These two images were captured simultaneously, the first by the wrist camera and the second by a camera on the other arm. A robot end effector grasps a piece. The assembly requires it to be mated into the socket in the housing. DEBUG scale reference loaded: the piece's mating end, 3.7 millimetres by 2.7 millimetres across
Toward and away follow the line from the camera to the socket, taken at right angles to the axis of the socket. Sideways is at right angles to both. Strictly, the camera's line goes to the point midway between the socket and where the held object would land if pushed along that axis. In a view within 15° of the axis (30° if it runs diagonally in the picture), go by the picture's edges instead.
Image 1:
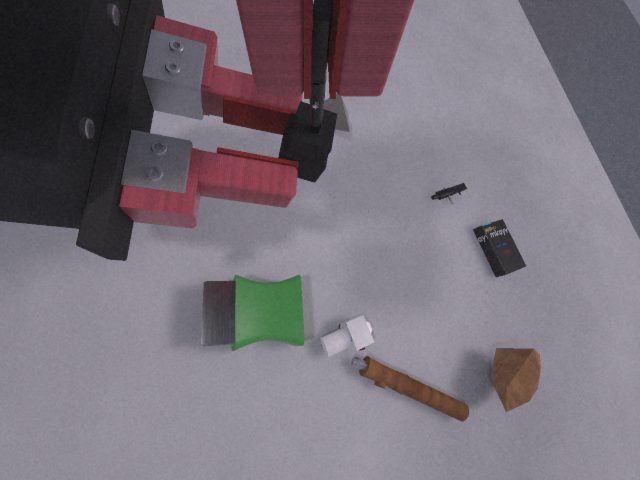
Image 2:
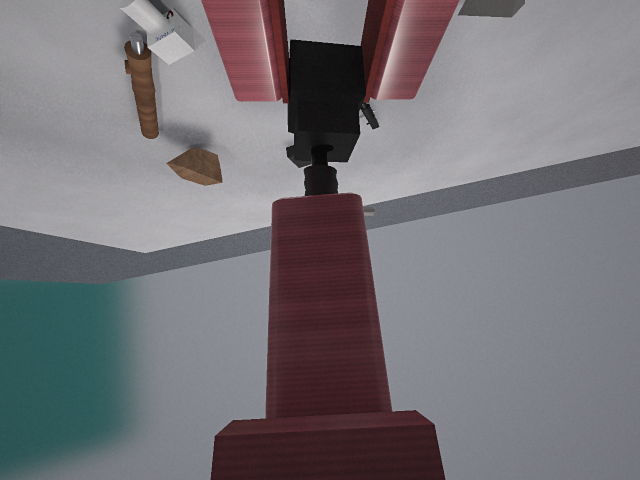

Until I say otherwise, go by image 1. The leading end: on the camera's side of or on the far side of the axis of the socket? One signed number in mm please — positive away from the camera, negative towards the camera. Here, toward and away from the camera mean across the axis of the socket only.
-1.4

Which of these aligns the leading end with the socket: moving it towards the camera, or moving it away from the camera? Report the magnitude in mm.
Away, 1.4 mm

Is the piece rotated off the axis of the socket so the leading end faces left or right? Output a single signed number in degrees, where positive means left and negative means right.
-14.1

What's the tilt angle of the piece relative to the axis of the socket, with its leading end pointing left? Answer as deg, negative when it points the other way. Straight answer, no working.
-14.1

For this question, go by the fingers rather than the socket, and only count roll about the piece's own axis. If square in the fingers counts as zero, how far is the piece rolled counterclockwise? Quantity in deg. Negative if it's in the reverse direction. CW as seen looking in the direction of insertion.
-10.0
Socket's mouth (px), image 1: (315, 125)
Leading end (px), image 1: (315, 128)
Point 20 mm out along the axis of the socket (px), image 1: (338, 83)
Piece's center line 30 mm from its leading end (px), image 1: (319, 49)
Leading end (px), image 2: (318, 149)
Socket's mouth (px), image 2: (325, 148)
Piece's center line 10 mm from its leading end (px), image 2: (321, 182)
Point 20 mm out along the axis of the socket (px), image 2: (328, 229)
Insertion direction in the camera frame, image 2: [-0.03, -0.97, 0.25]
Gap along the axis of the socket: 0.5 mm
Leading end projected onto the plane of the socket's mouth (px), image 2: (318, 147)
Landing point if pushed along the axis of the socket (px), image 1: (315, 129)
